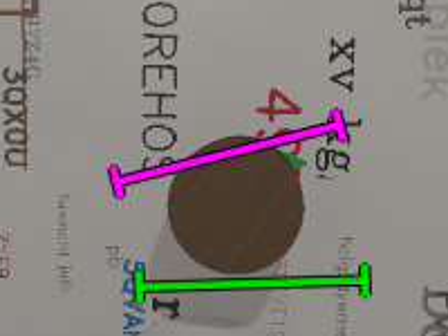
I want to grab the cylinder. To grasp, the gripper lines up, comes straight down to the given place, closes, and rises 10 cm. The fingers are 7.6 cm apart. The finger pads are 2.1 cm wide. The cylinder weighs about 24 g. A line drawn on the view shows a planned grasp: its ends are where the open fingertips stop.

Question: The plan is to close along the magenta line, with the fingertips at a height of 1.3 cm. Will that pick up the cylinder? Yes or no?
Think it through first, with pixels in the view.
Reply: Open fingertips: (116, 182) and (339, 125)
Way in: clear.
The fingers overlap it by 1.5 cm from their tips.
Width at the pads: 4.0 cm
Once gripped, the pads press on it about 20° from head-on.
Weight: about 24 g
Center of mass: (237, 202), 1.4 cm horizontally from the middle of where it's gripped
The pads can hold that.
Answer: Yes
